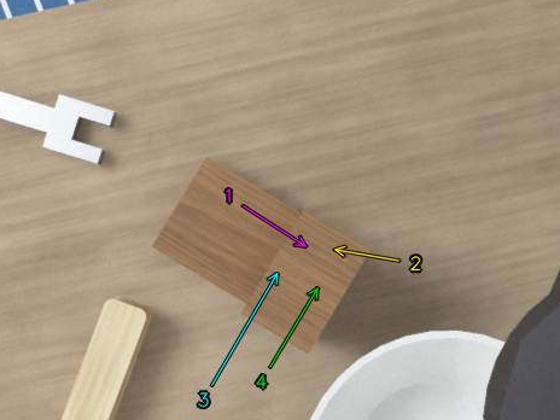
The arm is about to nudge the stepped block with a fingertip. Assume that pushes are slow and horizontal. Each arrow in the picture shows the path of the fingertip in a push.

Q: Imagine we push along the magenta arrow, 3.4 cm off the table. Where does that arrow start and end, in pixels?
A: From [242, 205] to [305, 246]

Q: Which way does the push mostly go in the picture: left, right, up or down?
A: right

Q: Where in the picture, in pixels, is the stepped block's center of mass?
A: [280, 263]

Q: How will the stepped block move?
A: It slides, and turns clockwise by about 10° (seen from above).
